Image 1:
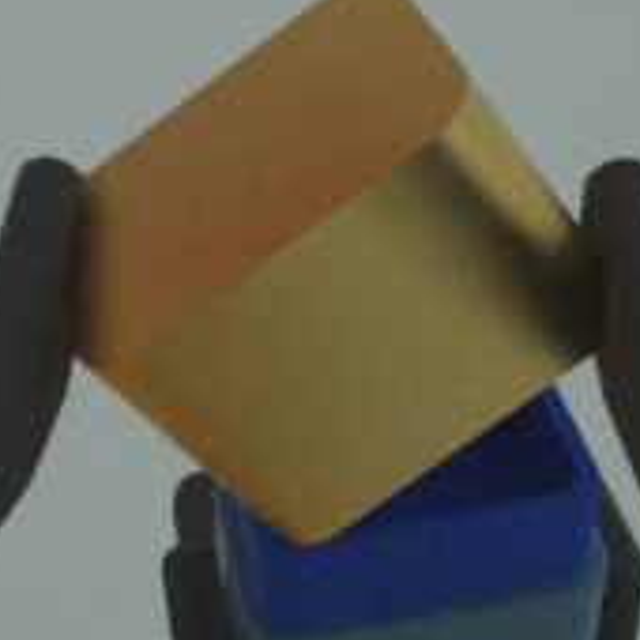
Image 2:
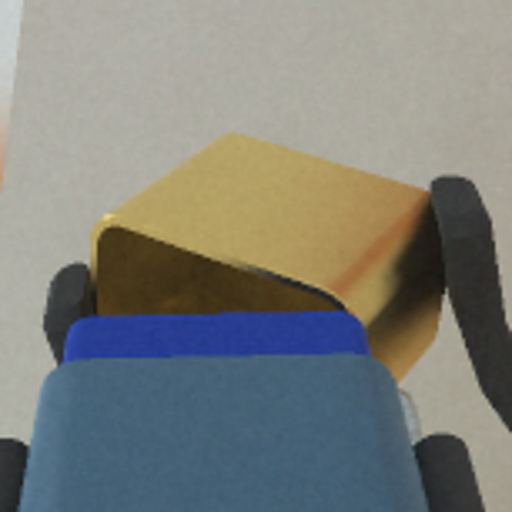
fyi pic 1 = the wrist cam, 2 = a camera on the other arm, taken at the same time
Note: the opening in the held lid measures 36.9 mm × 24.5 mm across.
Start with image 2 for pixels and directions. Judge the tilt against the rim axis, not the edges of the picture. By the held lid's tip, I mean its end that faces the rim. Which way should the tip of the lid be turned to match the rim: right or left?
Right

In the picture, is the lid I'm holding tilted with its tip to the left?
Yes

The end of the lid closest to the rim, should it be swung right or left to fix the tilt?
It should be swung right.
